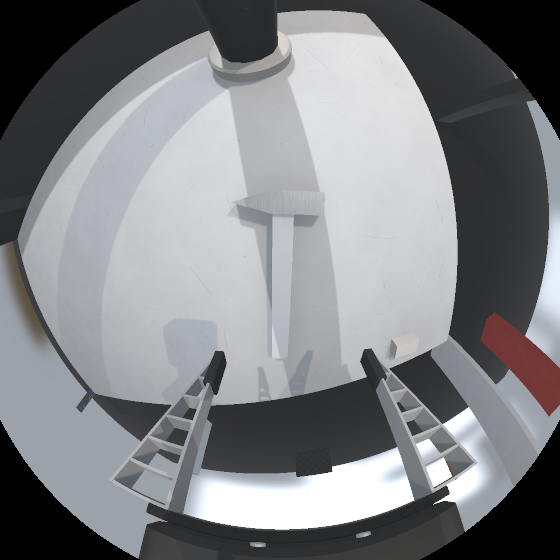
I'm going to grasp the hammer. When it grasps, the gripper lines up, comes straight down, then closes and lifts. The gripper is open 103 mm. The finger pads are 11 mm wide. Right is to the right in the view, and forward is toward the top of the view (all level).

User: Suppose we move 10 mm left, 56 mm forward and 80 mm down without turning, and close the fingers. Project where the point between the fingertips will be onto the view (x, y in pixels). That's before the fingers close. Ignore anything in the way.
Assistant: [281, 256]

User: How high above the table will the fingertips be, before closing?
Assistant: 6 mm

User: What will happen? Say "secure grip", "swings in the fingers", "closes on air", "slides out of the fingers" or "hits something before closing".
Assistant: secure grip

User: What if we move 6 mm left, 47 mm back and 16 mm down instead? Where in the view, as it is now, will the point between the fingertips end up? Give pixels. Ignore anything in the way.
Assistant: [285, 383]

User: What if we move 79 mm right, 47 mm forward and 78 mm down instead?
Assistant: [367, 267]

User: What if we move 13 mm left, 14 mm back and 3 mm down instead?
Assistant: [277, 370]

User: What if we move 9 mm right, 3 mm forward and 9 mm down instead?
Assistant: [306, 348]
